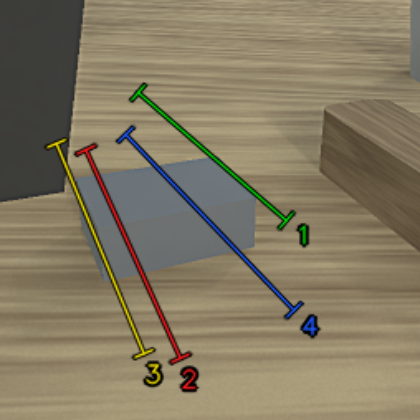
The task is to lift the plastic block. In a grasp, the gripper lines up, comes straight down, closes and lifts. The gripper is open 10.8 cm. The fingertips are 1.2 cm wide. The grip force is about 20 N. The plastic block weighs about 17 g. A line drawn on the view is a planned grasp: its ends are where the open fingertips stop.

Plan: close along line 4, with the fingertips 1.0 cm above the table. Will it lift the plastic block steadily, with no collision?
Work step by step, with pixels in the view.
Open fingertips: (125, 134) and (293, 310)
Way in: clear.
The fingers overlap it by 0.6 cm from their tips.
Width at the pads: 2.8 cm
Once gripped, the pads press on it about 5° from head-on.
Weight: about 17 g
Center of mass: (166, 213), 0.7 cm horizontally from the middle of where it's gripped
The pads can hold that.
Answer: Yes
